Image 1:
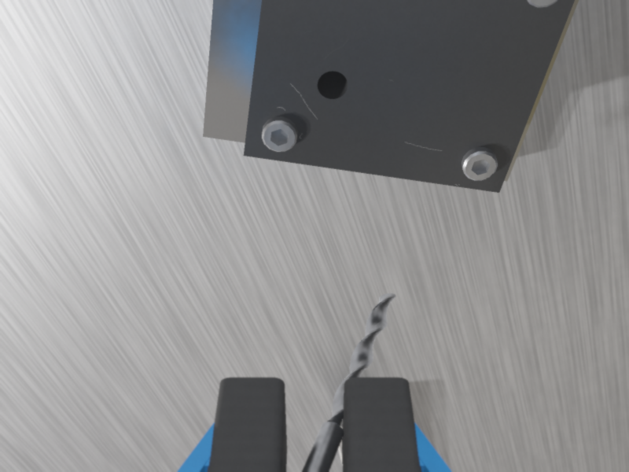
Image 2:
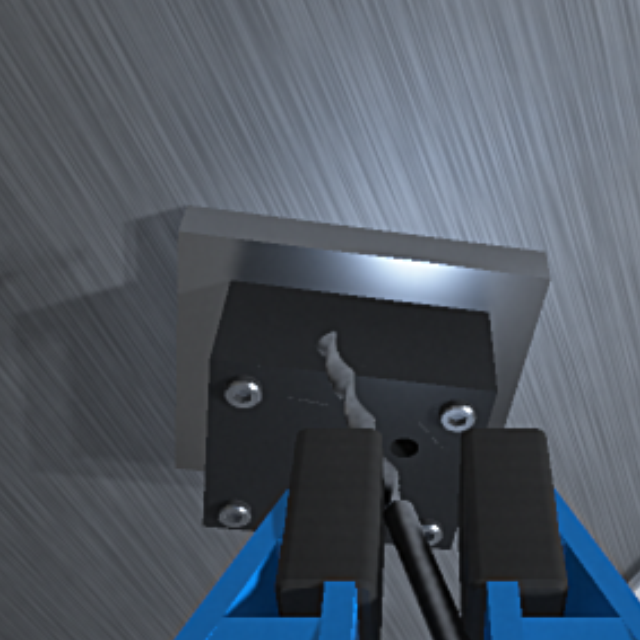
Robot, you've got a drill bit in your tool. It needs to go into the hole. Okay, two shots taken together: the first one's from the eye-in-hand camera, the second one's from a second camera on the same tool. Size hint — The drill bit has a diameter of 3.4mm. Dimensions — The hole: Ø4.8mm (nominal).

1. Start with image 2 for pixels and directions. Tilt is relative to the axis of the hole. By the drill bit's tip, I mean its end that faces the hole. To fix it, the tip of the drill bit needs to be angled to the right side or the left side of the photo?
It needs to be angled to the right side.
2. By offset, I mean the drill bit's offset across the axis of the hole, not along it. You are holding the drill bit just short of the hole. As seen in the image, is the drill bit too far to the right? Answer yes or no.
No
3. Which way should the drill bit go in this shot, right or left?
It should go right.
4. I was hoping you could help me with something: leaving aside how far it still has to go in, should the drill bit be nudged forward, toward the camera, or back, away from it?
back
